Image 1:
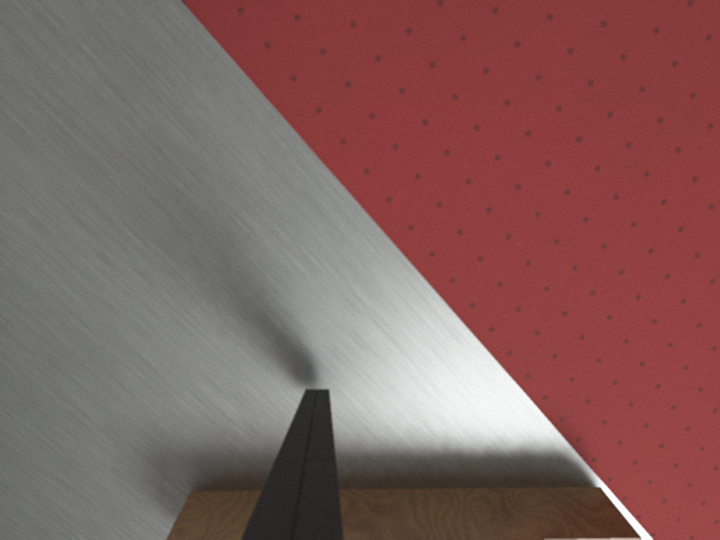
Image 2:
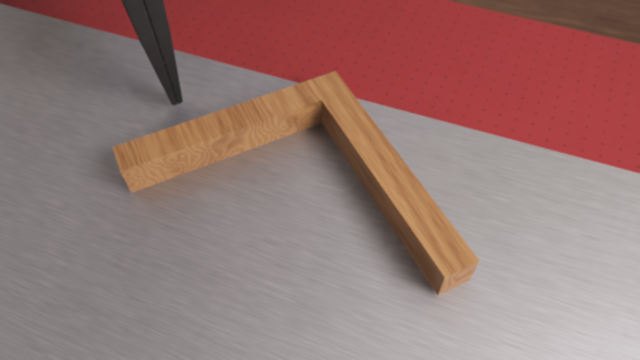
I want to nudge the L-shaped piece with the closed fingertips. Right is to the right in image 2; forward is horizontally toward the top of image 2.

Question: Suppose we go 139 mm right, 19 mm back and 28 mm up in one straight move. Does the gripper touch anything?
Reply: Yes
